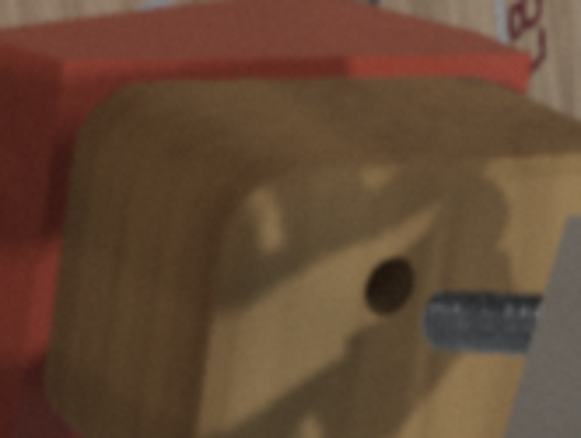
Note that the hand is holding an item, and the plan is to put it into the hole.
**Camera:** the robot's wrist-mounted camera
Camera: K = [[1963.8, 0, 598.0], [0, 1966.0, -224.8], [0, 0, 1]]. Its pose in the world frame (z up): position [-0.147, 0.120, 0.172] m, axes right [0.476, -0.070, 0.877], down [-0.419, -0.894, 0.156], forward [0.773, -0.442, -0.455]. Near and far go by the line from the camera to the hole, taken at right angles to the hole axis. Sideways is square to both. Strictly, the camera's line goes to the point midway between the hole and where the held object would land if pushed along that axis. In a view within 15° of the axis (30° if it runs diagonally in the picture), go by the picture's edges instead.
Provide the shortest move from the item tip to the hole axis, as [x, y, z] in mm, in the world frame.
[0.4, -0.3, 0.2]
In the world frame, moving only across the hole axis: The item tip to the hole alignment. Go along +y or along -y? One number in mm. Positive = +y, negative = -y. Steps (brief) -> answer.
Move toward the bottom of the picture ≈ -0.2 mm, along [-0.79, -0.58, -0.19]
Move to the far side ≈ 0.5 mm, along [0.50, -0.80, 0.34]
y: -0.2 × -0.58 + 0.5 × -0.8 = -0.3 mm
So: -0.3
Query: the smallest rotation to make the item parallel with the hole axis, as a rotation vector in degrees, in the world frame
[8, -18, 6]
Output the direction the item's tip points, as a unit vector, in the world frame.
[0.03, -0.33, -0.94]
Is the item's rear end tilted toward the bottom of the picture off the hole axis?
No
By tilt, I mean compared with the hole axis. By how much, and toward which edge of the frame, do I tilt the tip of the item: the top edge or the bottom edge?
20° toward the top edge
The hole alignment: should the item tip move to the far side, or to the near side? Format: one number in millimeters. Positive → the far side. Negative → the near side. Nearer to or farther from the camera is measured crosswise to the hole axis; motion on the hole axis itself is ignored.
+0.5
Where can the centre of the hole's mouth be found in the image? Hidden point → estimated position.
[389, 286]
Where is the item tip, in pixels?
[440, 320]
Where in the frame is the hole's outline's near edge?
[369, 273]
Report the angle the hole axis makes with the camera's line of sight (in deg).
40
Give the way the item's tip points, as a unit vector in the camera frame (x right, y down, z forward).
[-0.79, 0.13, 0.60]
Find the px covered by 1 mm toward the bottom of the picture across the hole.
12.1
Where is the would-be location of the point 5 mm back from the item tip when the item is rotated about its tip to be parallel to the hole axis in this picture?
[475, 341]
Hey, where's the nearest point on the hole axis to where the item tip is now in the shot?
[445, 320]
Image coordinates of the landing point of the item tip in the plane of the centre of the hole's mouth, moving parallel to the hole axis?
[384, 286]
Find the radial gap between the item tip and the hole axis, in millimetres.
0.5
